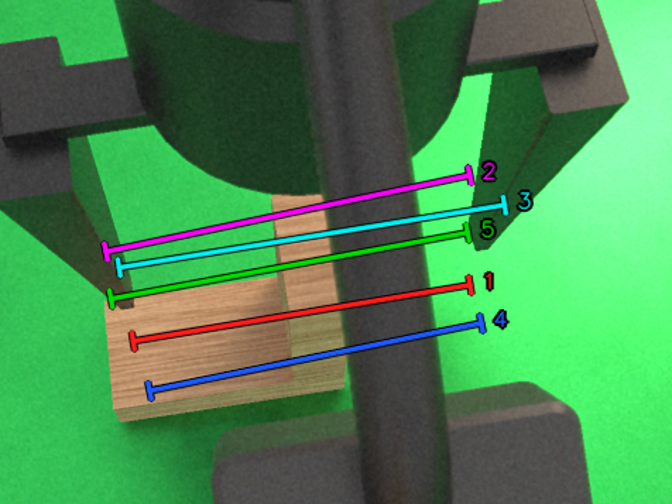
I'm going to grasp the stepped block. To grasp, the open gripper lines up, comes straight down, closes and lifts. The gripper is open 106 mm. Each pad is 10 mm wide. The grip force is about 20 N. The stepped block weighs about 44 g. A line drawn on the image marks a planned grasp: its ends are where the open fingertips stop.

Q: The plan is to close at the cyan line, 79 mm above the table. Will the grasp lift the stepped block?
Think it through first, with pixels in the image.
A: Open fingertips: (119, 267) and (504, 204)
Way in: clear.
Between the pads: nothing. They close 6 mm short of it.
Answer: No.
